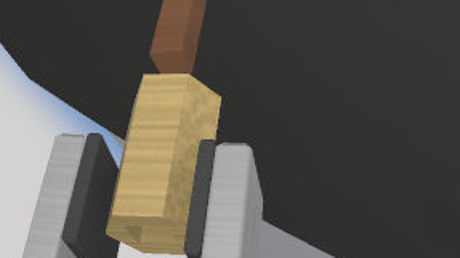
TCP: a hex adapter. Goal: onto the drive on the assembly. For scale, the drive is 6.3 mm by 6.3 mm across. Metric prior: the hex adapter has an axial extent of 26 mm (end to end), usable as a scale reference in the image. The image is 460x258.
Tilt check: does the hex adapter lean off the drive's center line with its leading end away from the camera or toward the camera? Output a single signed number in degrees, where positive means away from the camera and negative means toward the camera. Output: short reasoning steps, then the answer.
Leading end at x=177, y=97
20 mm back along its center line: x=158, y=199
If it were straight, that would be at x=158, y=199
The difference has a component of 0.0 px away from the camera
At about 2.75 px/mm, that's 0.0 / 2.75 = 0.0 mm
Its back end leans asin(0.0 / 20) = 0° that way
Answer: 0
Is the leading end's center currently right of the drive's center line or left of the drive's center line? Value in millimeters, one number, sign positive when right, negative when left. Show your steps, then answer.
Leading end at x=177, y=97, drive at x=171, y=62
Gap along the axis ≈ 7.4 mm
Pushed straight on, it lands at x=184, y=64
Its miss has a component of 13.2 px right
Scale that way ≈ 5.56 px/mm
Offset = 13.2 / 5.56 = 2.4 mm
Answer: 2.4
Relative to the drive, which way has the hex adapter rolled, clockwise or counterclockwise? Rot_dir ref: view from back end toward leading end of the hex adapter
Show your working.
Across its leading end, its midline runs from x=138, y=98 to x=218, y=96
Matched to the drive, that would run from x=139, y=99 to x=218, y=94
So it's rolled about 4° clockwise
Answer: clockwise
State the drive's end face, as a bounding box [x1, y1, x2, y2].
[148, 50, 193, 75]
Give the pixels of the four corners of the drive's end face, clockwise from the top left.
x=148, y=53, x=181, y=50, x=193, y=72, x=161, y=75
